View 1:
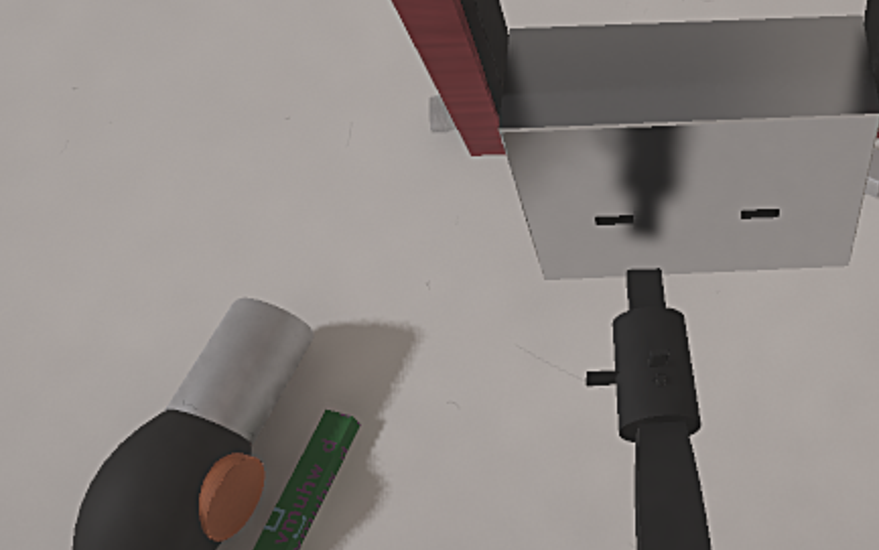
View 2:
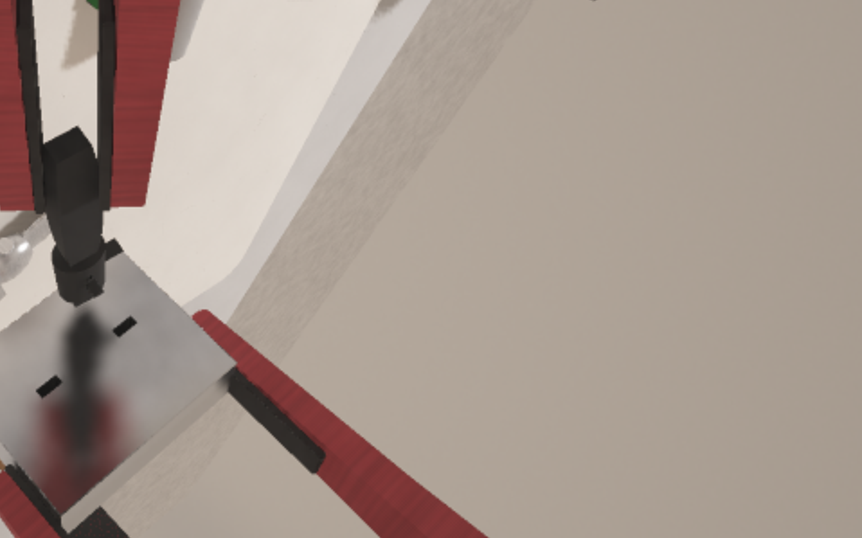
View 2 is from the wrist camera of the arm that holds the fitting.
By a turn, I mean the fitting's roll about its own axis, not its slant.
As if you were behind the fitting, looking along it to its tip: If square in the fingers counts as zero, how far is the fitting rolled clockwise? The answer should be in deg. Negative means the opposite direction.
-29

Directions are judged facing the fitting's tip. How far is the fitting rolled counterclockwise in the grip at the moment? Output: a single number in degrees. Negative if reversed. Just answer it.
-29
